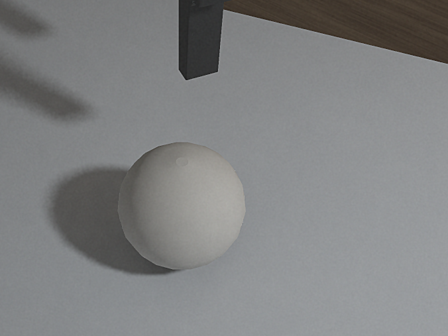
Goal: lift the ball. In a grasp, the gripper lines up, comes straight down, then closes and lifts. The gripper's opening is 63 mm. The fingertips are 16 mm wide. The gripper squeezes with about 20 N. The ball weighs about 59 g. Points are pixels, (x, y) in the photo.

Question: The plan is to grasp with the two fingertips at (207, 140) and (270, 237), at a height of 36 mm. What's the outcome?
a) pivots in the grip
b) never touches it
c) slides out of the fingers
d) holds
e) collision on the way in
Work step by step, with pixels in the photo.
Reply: Way in: clear.
The fingers overlap it by 15 mm from their tips.
They meet a corner or a slope.
That's too steep for friction to hold.
Answer: c
